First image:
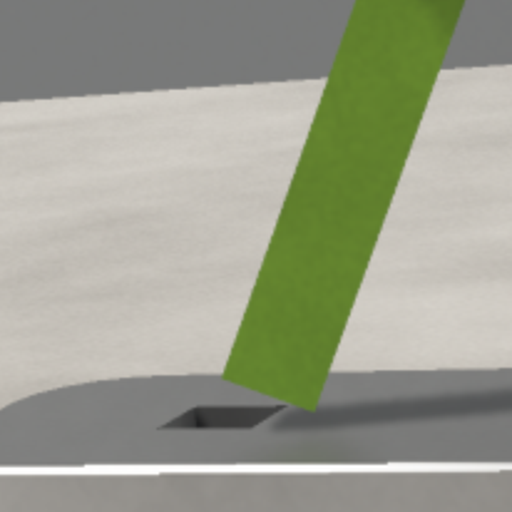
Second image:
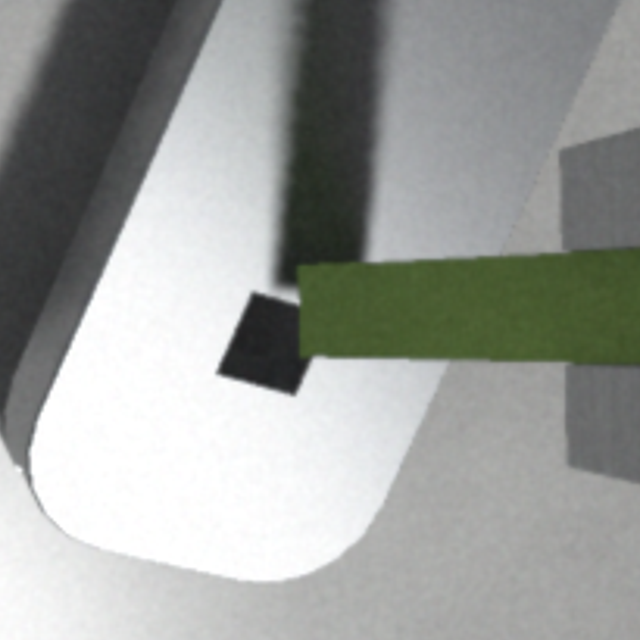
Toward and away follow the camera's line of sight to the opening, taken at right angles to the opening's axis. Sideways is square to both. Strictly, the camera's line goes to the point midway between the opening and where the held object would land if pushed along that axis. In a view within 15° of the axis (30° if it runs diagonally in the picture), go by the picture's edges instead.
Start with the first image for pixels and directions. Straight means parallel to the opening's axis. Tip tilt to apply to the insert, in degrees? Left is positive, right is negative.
-24°

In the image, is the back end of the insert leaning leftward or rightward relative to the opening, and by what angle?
Rightward, 24°

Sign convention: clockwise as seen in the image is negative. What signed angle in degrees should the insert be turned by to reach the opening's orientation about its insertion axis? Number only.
-15

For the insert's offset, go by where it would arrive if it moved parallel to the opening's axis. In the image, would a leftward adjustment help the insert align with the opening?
Yes

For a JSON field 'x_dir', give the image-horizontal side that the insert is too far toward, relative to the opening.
right

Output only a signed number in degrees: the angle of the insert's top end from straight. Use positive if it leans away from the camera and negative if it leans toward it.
-10

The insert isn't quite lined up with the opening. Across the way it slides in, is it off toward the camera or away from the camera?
toward
